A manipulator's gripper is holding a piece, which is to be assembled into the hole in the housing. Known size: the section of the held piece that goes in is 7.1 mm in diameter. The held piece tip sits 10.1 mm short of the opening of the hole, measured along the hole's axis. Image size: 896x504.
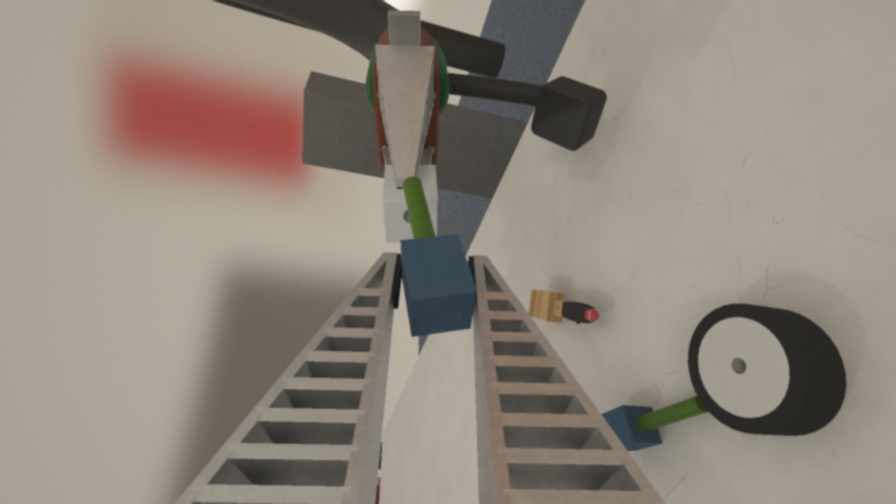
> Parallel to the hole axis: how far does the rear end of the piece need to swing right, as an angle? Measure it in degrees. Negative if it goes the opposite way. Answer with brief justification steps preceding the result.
Leading end at x=412, y=184
50 mm back along its center line: x=435, y=285
If it were straight, that would be at x=412, y=287
The difference has a component of 23.9 px right
At about 3.52 px/mm, that's 23.9 / 3.52 = 6.8 mm
Its rear end leans asin(6.8 / 50) = 8° that way, so its leading end points left
So: -8

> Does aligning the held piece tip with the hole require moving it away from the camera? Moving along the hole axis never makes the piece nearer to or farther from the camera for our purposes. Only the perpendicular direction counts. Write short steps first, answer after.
Leading end at x=412, y=184, hole at x=412, y=216
Gap along the axis ≈ 10.1 mm
Pushed straight in, it lands at x=412, y=169
Its miss has a component of 47.2 px toward the camera
Scale that way ≈ 1.99 px/mm
Offset = 47.2 / 1.99 = 23.7 mm
So: Yes

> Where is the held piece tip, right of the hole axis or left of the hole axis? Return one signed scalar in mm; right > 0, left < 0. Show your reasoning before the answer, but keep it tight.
Leading end at x=412, y=184, hole at x=412, y=216
Gap along the axis ≈ 10.1 mm
Pushed straight in, it lands at x=412, y=169
Its miss has a component of 0.7 px left
Scale that way ≈ 2.46 px/mm
Offset = 0.7 / 2.46 = 0.3 mm
So: -0.3

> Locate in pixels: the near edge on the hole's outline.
x=412, y=208

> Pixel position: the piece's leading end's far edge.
x=412, y=192

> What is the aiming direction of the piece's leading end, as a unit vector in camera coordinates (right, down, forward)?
[-0.20, -0.69, 0.69]

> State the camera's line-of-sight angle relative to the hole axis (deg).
40°

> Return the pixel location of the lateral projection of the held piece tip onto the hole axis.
x=412, y=232
